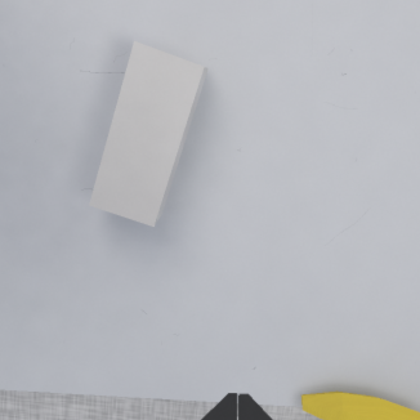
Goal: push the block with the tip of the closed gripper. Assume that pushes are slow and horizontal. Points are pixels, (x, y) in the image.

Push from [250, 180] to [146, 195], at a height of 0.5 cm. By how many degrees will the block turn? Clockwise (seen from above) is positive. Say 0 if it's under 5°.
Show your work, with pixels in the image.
In the image, it goes mostly left.
The center of mass is at [149, 136].
The push's line passes below the center of mass.
Pushing left, below the center of mass, turns it clockwise.
Answer: 26
